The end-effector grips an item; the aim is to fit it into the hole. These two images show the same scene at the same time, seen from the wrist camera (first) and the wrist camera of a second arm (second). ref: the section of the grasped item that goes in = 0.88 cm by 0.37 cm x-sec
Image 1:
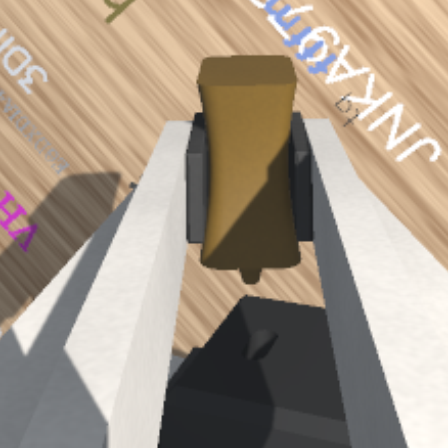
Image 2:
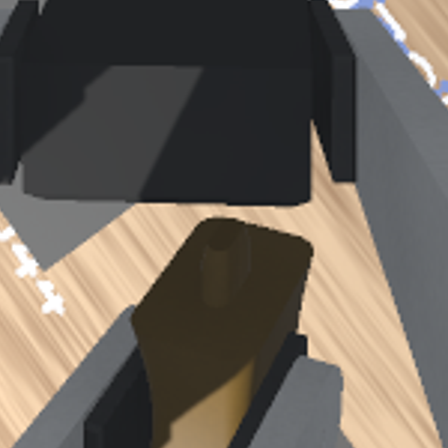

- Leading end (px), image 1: (250, 275)
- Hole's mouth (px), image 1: (259, 344)
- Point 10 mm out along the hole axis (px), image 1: (258, 281)
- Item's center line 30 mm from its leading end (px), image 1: (247, 86)
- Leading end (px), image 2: (225, 234)
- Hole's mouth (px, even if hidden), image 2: (220, 129)
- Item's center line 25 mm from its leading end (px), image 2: (226, 427)
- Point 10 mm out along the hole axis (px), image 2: (220, 209)
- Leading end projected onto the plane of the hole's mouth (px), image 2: (225, 138)
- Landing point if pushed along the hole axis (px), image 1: (252, 349)
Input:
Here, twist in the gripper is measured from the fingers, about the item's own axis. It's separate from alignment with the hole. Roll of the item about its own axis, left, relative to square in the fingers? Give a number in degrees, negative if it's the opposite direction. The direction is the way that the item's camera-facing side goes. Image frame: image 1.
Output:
0
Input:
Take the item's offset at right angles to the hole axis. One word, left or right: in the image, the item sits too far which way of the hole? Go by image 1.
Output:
left
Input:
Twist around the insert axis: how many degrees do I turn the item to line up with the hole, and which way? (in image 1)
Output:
21°, clockwise
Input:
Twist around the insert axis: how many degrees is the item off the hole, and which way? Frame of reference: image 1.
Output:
21°, counterclockwise
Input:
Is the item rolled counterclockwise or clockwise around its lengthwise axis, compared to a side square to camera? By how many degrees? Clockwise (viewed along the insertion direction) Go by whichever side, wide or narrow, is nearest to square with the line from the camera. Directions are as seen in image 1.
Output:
0°
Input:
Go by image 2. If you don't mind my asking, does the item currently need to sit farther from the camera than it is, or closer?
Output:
farther
